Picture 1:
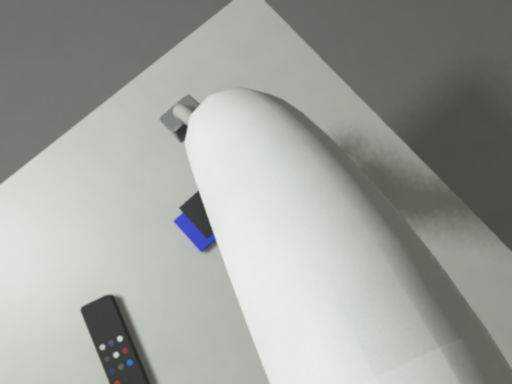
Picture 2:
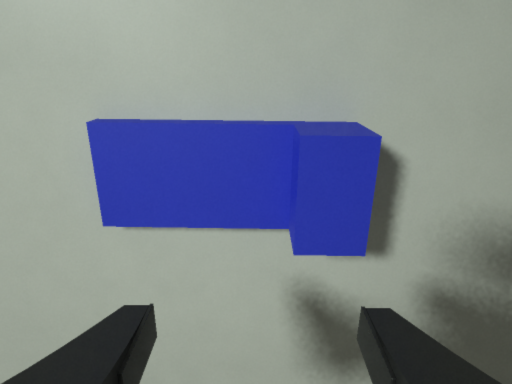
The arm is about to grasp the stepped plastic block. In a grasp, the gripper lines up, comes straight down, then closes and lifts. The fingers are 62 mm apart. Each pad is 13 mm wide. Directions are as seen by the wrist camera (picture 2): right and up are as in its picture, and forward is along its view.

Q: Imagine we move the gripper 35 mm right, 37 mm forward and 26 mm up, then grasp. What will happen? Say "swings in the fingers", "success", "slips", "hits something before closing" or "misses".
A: misses

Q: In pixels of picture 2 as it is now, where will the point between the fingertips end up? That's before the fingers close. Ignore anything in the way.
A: (340, 224)

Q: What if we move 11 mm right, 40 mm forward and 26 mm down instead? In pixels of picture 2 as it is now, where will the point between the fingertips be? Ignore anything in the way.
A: (282, 346)

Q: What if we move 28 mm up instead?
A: (256, 229)

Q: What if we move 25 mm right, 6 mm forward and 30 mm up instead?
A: (334, 219)

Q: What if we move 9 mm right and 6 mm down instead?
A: (286, 342)
